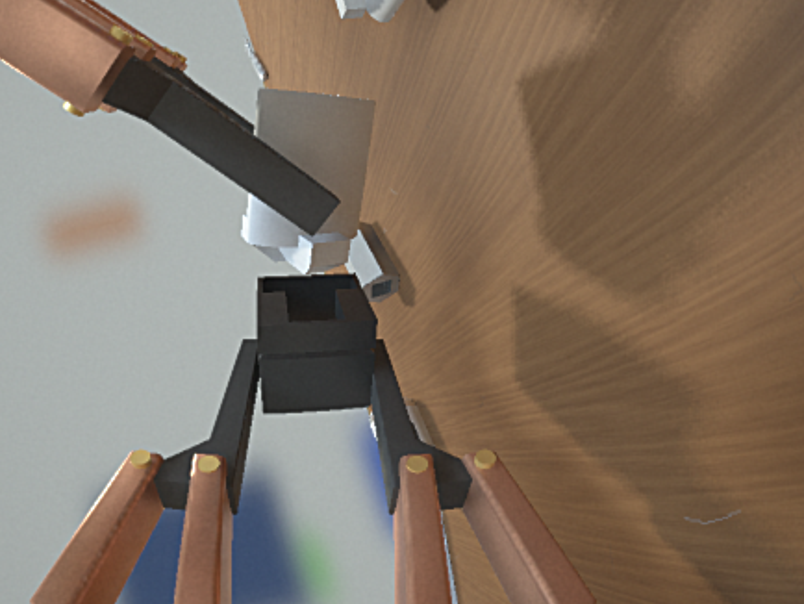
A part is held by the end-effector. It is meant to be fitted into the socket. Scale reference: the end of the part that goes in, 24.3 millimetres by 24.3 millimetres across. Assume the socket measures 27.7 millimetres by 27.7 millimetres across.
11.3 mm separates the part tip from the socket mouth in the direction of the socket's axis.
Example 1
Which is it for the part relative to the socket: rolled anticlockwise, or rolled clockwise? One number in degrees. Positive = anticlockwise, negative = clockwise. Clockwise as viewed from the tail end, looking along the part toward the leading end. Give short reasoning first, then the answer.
Across its leading end, its midline runs from (279, 266) to (322, 261)
Matched to the socket, that would run from (277, 262) to (325, 265)
So it's rolled about 26° anticlockwise
Answer: 26
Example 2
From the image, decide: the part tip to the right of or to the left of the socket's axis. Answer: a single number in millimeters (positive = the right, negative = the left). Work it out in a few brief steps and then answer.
Leading end at (301, 263), socket at (311, 296)
Gap along the axis ≈ 11.3 mm
Pushed straight in, it lands at (302, 302)
Its miss has a component of 9.7 px to the left
Scale that way ≈ 3.62 px/mm
Offset = 9.7 / 3.62 = 2.7 mm
Answer: -2.7
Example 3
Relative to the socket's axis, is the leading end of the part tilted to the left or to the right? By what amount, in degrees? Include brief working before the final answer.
Leading end at (301, 263)
30 mm back along its center line: (314, 149)
If it were straight, that would be at (300, 149)
The difference has a component of 13.9 px to the right
At about 4.1 px/mm, that's 13.9 / 4.1 = 3.4 mm
Its tail end leans asin(3.4 / 30) = 7° that way, so its leading end points to the left
Answer: Left, 7°
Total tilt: 6°
